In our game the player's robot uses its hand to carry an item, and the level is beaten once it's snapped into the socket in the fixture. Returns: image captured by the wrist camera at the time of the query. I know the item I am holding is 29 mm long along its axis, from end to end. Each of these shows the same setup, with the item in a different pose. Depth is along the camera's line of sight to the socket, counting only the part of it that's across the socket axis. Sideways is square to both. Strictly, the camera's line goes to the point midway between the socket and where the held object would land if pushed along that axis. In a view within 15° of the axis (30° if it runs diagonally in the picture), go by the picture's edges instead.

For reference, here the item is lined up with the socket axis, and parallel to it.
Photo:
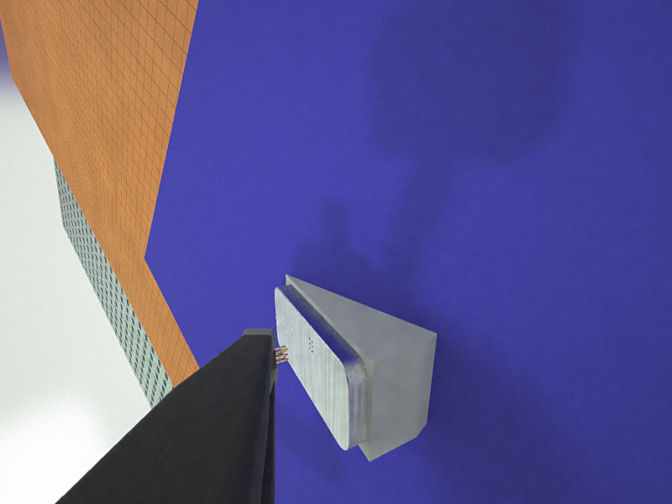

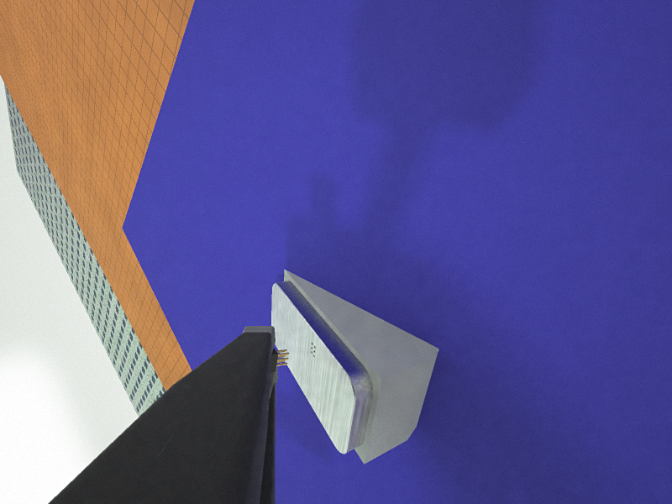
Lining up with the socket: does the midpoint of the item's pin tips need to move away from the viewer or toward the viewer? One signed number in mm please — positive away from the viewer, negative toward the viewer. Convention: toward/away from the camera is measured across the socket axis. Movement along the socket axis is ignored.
-1.7
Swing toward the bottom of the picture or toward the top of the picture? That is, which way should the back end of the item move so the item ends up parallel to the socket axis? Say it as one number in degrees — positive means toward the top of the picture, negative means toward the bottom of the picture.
-7.1
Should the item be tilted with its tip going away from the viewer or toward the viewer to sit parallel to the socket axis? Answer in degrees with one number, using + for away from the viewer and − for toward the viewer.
-6.4
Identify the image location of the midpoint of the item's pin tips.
(286, 356)

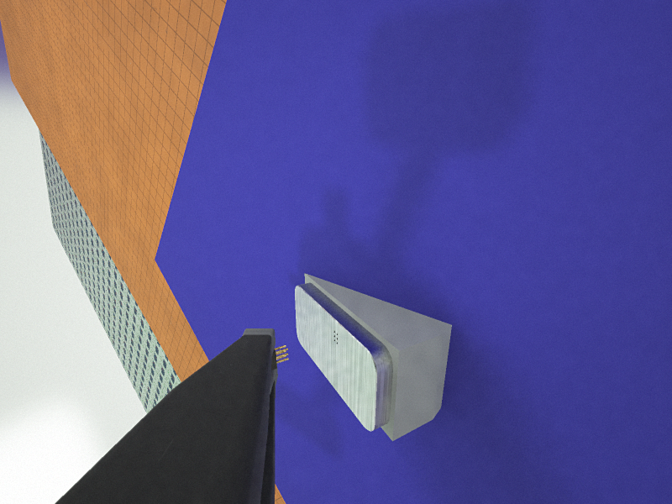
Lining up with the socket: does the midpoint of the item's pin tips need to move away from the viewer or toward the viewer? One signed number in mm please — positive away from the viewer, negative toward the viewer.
7.1
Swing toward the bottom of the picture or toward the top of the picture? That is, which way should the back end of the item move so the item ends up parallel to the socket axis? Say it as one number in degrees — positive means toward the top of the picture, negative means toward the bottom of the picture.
0.0
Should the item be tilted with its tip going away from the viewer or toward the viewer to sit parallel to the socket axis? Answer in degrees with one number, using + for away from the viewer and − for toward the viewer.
0.0
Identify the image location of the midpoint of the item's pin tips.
(286, 352)

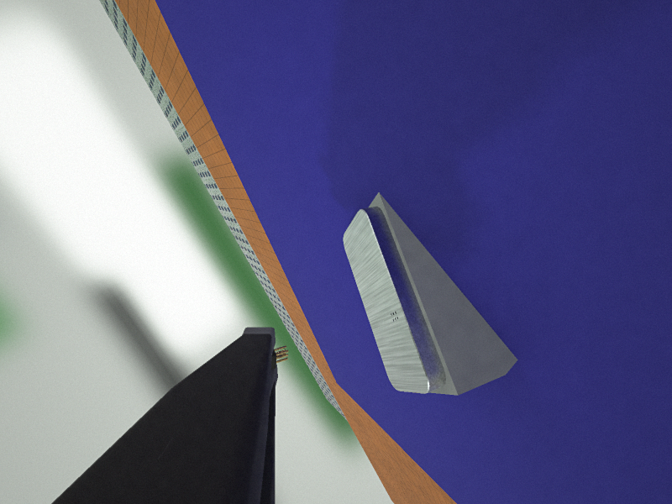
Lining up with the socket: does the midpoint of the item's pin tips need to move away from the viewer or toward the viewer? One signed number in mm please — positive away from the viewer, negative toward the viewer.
-11.9
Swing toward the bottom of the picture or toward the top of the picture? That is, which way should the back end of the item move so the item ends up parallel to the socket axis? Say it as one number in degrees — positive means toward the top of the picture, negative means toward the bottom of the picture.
-0.6
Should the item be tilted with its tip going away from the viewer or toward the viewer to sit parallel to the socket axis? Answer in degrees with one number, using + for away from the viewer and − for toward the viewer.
-8.4
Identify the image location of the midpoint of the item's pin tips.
(286, 352)
